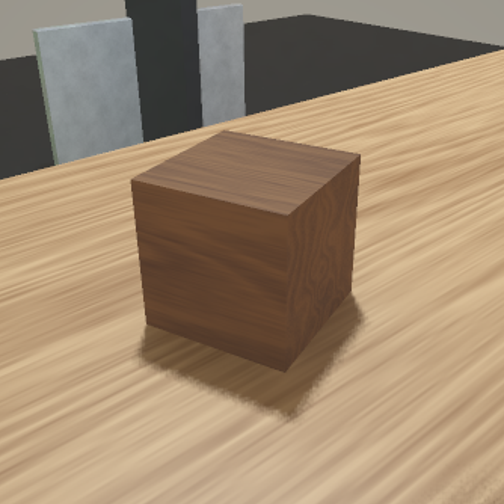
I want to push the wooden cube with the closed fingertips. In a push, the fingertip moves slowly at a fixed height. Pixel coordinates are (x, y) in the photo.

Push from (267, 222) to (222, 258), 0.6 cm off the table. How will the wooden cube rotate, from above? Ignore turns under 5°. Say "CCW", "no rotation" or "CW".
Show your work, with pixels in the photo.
In the photo, it goes mostly left.
The center of mass is at (251, 240). Projected to the push's height, it's at (252, 293).
The push's line passes above the center of mass.
Pushing left, above the center of mass, turns it counterclockwise.
Answer: CCW
